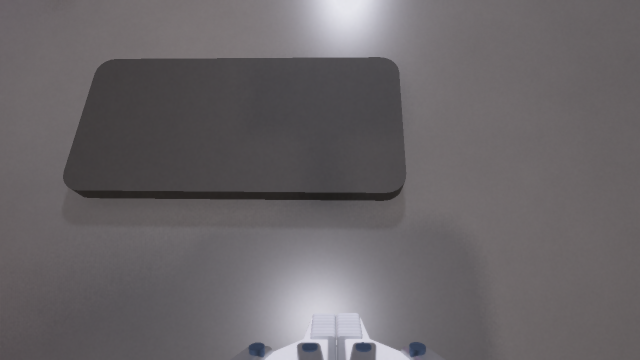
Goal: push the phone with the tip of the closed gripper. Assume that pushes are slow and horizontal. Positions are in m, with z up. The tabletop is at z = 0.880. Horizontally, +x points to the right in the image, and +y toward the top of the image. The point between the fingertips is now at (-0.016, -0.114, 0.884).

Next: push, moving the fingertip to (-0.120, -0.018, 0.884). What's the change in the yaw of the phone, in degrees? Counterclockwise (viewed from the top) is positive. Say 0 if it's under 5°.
-27

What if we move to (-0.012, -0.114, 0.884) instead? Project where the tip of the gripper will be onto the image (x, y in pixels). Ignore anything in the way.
(347, 337)

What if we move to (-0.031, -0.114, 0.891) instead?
(290, 336)

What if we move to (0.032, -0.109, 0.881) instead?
(470, 322)
